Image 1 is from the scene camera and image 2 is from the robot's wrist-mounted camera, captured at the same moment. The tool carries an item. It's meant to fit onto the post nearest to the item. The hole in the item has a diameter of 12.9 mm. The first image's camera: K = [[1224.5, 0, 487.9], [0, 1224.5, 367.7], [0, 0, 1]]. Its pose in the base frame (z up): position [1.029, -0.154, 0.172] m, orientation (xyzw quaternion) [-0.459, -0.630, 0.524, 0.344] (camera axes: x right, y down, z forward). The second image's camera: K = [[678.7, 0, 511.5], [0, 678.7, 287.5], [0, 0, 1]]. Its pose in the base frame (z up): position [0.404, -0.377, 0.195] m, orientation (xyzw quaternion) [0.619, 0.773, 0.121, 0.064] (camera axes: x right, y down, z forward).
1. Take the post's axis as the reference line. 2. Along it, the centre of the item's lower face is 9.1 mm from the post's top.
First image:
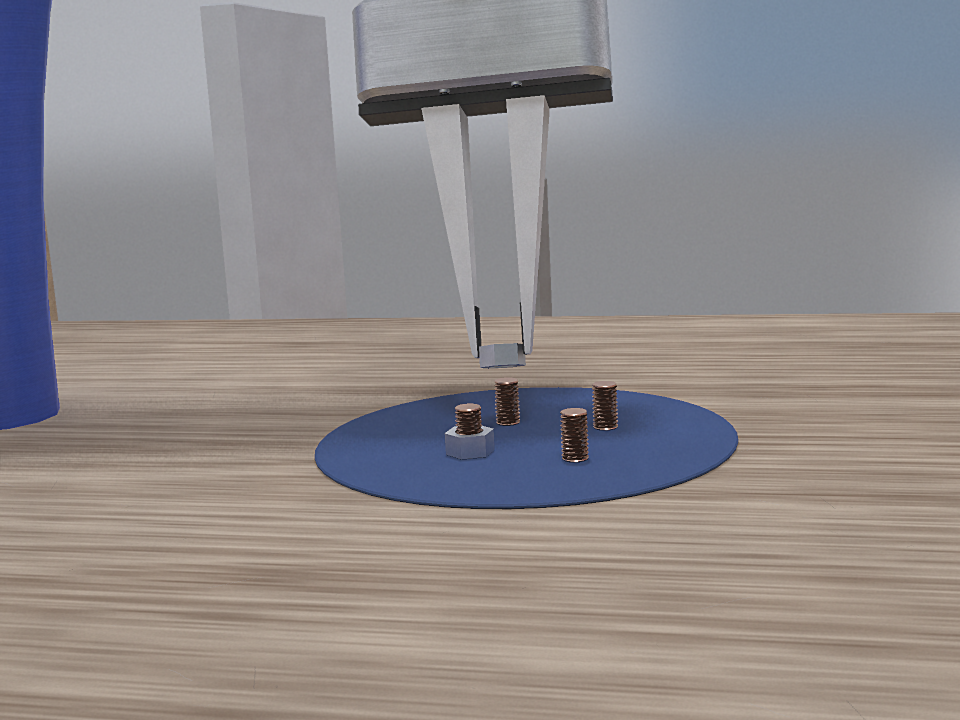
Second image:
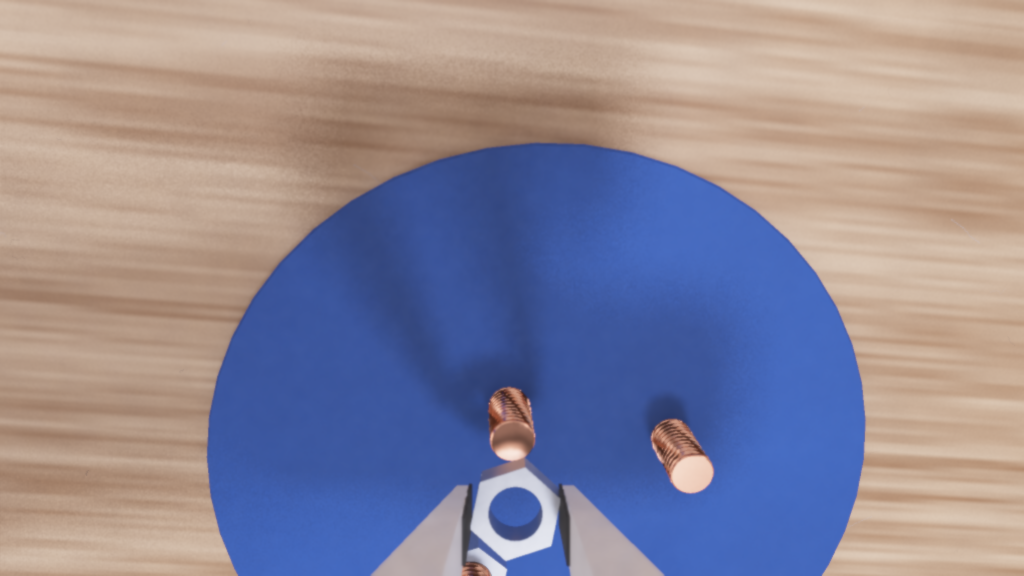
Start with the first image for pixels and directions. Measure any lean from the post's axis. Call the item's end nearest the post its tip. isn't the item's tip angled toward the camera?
yes

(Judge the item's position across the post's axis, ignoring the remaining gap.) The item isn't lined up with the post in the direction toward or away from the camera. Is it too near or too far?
Too near

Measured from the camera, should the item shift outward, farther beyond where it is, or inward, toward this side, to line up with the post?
Outward

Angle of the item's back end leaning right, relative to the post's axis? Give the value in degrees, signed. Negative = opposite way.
-1
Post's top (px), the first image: [506, 380]
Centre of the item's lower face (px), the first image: [503, 366]
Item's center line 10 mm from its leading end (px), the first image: [501, 345]
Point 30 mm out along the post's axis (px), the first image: [503, 319]
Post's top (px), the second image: [512, 441]
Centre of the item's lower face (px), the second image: [515, 500]
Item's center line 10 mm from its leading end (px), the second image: [515, 513]
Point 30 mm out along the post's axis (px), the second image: [520, 509]
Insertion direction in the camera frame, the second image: [-0.05, -0.27, 0.96]
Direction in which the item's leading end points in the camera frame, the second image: [0.00, 0.00, 1.00]
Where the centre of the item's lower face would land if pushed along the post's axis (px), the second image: [513, 480]
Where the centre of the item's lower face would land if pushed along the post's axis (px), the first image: [503, 385]
